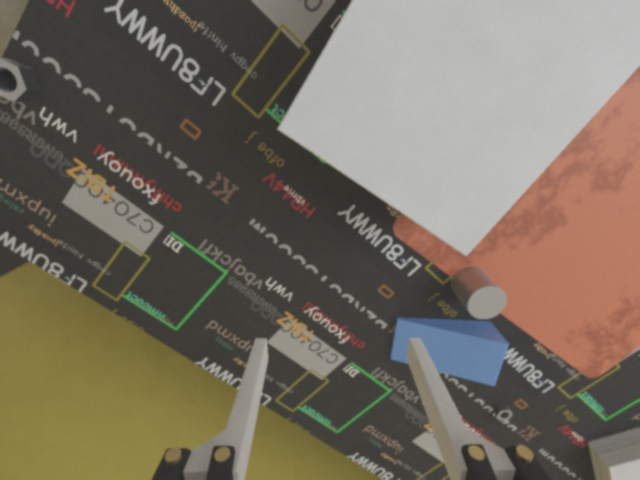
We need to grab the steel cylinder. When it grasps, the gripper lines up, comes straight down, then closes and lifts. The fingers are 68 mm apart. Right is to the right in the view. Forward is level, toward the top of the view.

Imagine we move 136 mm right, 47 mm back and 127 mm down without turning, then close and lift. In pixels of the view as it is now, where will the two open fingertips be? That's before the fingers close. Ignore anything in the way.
(441, 293) and (516, 293)

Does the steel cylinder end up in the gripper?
Yes

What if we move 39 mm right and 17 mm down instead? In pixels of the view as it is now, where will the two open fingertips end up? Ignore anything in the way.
(344, 326) and (471, 326)

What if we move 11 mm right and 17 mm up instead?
(287, 375) and (442, 374)

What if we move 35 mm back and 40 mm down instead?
(279, 350) and (386, 349)

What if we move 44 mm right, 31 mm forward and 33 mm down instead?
(353, 260) and (478, 260)
